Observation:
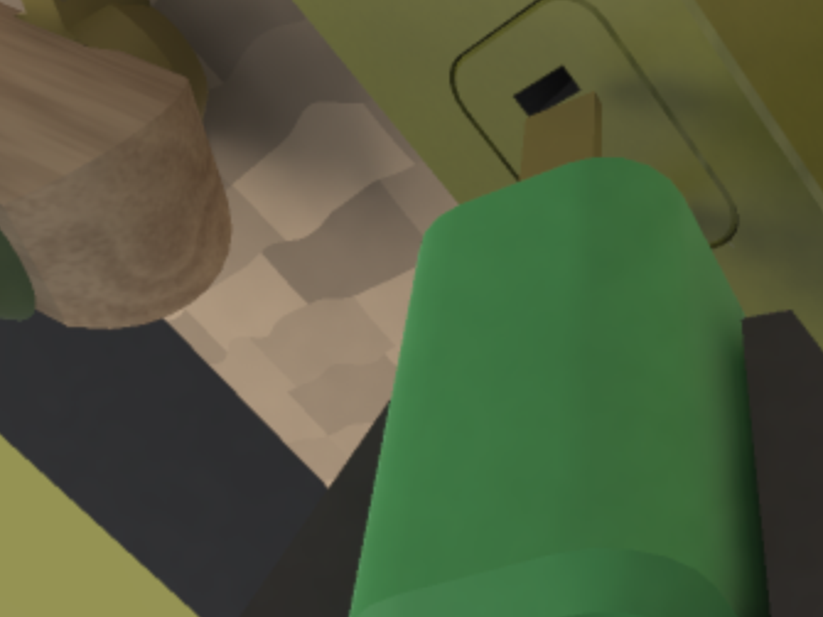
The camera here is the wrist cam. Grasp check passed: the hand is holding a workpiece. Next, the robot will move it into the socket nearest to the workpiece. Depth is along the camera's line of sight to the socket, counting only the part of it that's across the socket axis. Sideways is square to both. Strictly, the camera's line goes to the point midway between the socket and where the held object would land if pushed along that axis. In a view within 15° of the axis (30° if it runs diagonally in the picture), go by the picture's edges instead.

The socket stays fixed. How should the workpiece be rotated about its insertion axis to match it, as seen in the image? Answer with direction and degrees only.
counterclockwise 17 degrees
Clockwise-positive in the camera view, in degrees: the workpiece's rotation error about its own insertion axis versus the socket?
17°
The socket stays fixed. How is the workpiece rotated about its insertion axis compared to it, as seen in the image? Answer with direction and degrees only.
clockwise 17 degrees
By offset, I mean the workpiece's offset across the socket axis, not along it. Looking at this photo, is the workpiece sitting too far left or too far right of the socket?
It's sitting too far right.
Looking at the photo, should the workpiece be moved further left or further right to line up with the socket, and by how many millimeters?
Further left, 1.4 mm
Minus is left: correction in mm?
-1.4 mm
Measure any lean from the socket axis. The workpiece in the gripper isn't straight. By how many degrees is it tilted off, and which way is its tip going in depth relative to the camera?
19°, tip away from the camera
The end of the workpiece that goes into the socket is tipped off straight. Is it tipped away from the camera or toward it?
away
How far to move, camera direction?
2.8 mm away from the camera.
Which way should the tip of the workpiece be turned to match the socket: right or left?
Right
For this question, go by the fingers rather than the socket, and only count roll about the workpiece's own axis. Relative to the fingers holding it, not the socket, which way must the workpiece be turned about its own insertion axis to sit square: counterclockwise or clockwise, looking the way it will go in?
Clockwise
